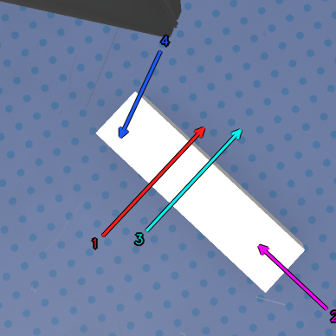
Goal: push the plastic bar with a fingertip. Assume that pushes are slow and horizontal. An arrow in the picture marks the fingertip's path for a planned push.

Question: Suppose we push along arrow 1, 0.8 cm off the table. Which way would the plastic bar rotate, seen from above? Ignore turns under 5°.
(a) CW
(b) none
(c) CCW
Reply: a
